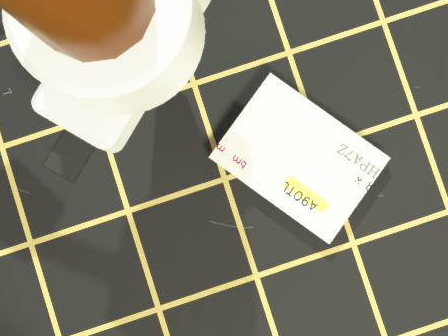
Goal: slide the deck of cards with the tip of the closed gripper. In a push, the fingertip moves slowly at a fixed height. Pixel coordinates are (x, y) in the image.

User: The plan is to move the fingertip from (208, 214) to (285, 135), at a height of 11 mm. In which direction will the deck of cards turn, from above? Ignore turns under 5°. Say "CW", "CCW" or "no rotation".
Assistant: CW
